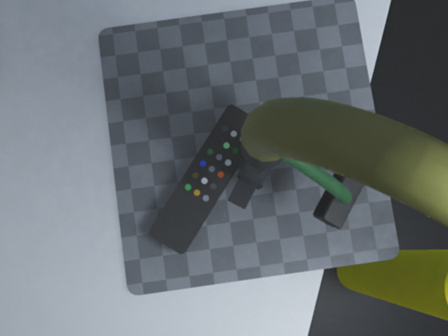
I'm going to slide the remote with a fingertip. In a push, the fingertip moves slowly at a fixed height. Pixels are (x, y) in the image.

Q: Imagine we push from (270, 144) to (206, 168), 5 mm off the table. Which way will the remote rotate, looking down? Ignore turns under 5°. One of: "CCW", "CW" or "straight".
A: CCW
